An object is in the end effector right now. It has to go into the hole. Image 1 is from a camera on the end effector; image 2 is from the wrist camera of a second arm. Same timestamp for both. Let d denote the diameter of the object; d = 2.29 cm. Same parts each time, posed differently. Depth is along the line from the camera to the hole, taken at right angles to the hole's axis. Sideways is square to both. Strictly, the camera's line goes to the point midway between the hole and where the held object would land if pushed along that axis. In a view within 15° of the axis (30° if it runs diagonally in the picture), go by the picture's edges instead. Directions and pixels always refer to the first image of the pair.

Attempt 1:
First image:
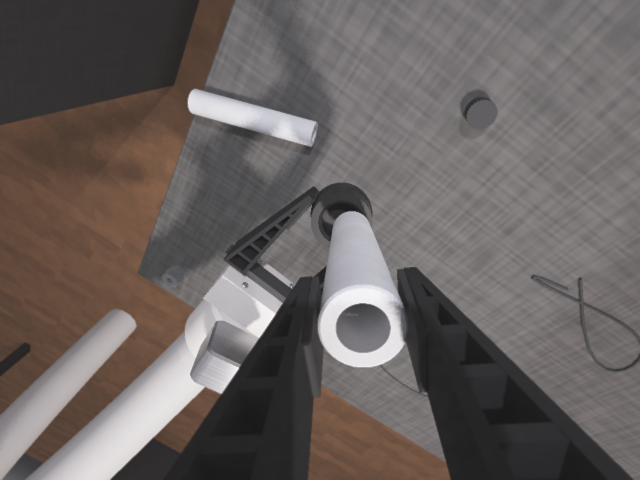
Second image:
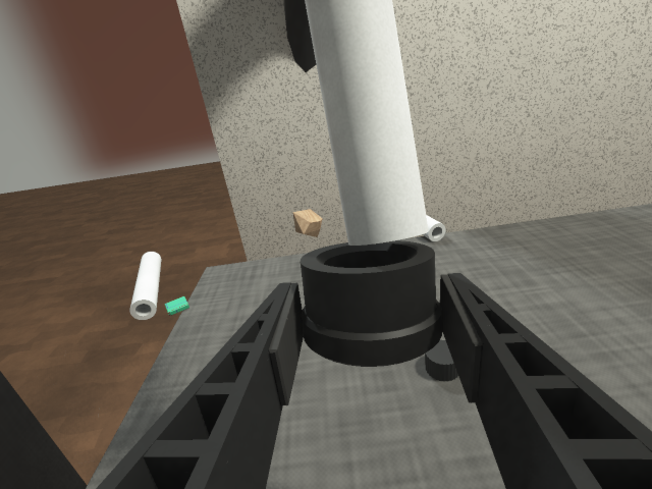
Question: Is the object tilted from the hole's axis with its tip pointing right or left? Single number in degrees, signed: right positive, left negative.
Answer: 0
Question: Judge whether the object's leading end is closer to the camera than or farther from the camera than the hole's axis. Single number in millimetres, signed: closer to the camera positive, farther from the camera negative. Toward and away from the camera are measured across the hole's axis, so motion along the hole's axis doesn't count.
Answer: -3.4
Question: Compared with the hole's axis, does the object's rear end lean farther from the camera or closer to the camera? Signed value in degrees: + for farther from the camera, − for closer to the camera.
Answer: -8
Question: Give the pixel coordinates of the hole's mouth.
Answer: (341, 223)

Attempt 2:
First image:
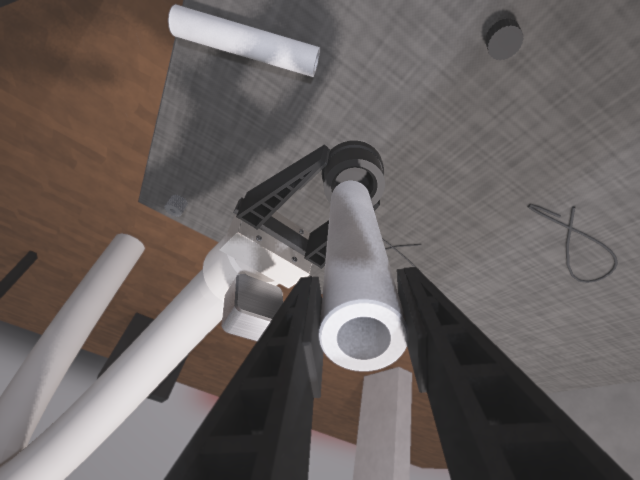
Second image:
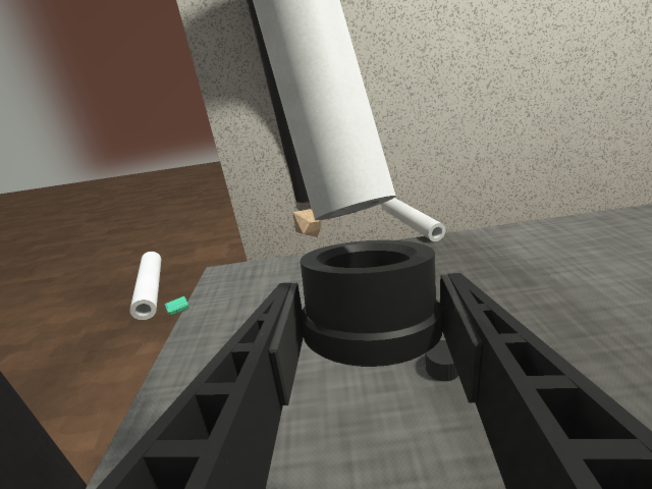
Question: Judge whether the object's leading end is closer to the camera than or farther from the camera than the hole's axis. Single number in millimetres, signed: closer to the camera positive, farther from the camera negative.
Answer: 0.0
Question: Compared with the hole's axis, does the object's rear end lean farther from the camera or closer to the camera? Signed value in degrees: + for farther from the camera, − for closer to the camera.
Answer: -16
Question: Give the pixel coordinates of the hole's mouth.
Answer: (354, 187)

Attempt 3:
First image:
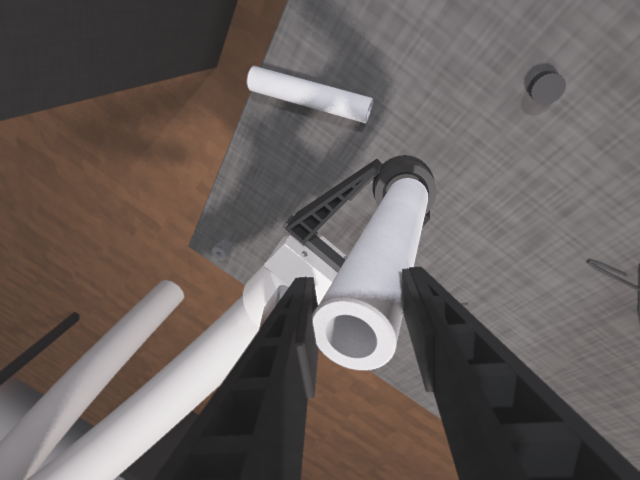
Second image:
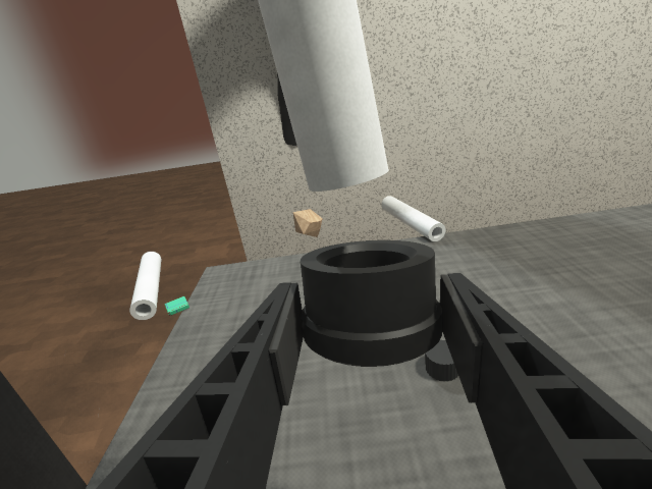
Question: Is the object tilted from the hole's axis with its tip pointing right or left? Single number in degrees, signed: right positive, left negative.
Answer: 11
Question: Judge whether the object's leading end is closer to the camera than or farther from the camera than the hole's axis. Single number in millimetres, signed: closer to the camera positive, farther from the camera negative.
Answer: 4.1
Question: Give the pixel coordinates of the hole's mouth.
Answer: (405, 194)

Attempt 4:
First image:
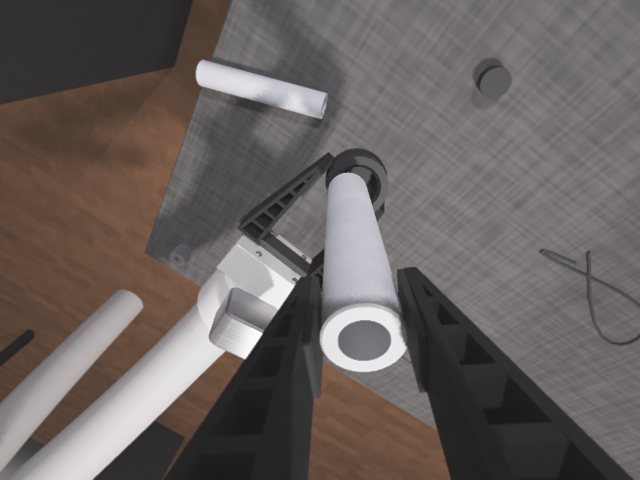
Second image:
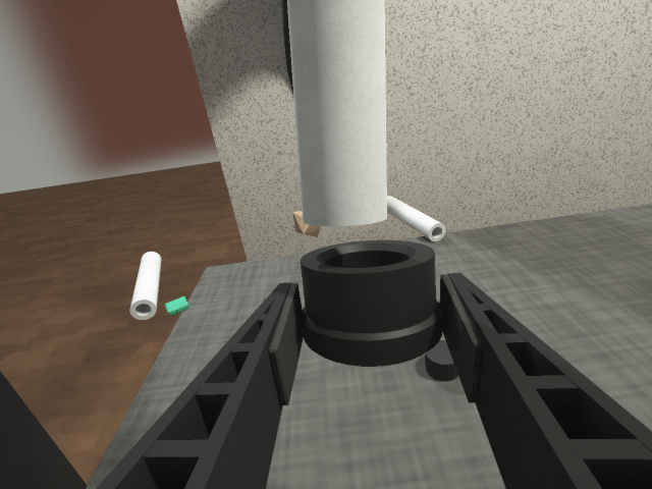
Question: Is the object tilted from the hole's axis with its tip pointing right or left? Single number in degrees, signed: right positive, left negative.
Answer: -1
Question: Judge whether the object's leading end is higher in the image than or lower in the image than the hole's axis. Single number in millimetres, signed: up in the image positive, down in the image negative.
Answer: 0.3
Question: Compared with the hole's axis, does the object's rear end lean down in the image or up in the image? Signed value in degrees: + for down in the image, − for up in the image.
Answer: 3
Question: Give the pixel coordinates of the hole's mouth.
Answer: (357, 187)

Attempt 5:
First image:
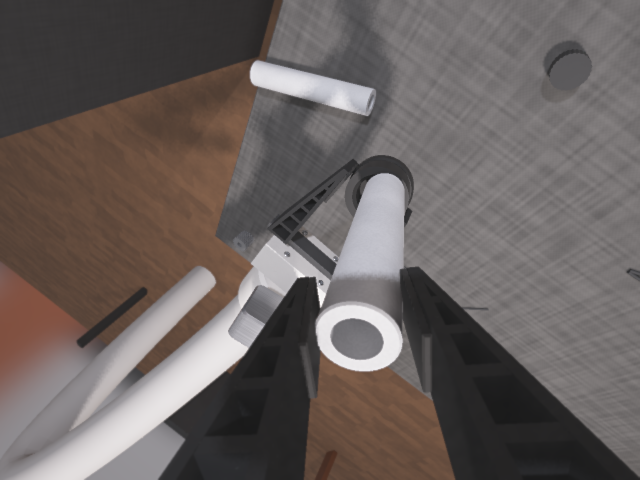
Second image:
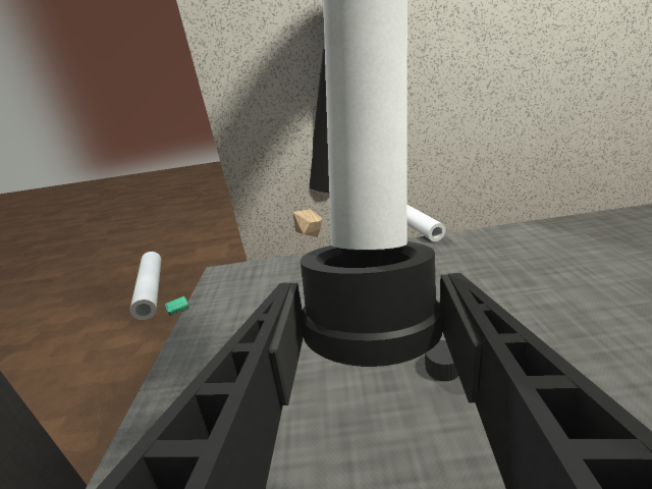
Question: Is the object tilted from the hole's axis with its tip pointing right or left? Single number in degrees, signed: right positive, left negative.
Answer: -4
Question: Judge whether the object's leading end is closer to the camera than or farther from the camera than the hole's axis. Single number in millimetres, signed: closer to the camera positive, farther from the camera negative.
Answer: 5.7
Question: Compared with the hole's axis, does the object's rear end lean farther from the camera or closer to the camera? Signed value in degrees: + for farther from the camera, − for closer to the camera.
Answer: -2
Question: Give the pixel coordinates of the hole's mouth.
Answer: (375, 198)

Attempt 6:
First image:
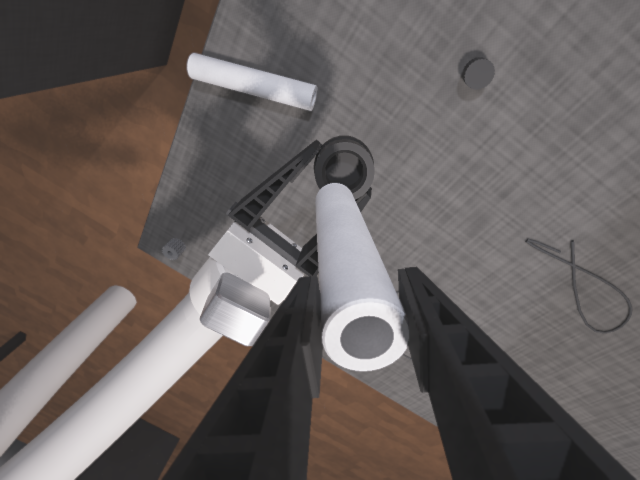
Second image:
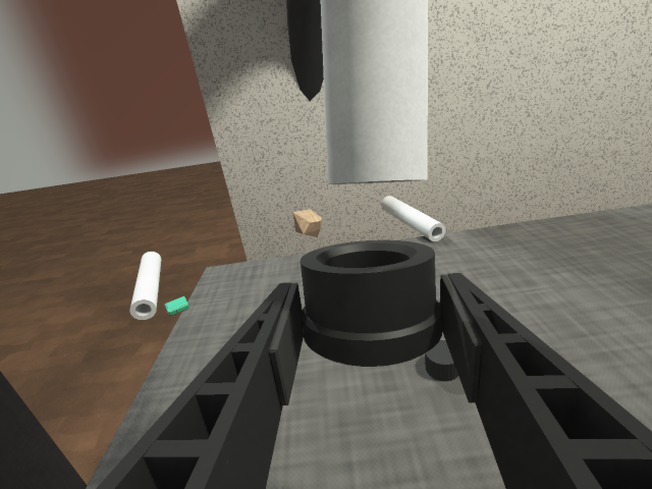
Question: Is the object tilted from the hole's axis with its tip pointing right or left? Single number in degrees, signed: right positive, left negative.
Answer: -4
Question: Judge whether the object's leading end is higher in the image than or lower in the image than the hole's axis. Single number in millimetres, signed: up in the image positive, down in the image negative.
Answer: -12.9
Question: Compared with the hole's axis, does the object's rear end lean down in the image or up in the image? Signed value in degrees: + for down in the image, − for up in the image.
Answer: -1
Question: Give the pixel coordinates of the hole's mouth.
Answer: (344, 173)
